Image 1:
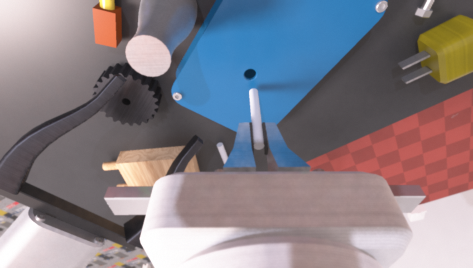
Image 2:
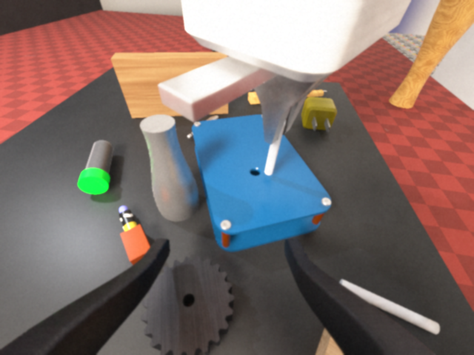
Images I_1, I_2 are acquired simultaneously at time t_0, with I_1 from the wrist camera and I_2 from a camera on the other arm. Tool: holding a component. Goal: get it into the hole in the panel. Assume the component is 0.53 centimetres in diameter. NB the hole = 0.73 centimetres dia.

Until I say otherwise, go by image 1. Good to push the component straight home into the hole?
No. Tilt the component's tail end 2.6° right, pivoting on its tip. Shift the component 9.5 mm closer to the camera. Then push it straight in.
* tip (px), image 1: [253, 92]
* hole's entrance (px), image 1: [250, 74]
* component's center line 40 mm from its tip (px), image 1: [258, 138]
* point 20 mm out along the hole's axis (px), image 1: [253, 93]
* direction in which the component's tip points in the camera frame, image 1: [-0.01, -0.69, 0.72]
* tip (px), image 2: [268, 171]
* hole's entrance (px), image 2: [255, 171]
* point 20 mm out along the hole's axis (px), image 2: [258, 148]
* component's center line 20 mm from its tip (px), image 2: [273, 149]
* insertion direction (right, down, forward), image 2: [-0.03, 0.69, 0.72]
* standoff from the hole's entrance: 4.4 mm
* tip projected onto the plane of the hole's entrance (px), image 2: [267, 176]
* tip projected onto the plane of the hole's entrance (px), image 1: [252, 88]
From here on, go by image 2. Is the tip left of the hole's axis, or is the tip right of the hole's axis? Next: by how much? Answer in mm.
right, 9.1 mm
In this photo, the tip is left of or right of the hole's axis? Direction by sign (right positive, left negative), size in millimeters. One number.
9.1
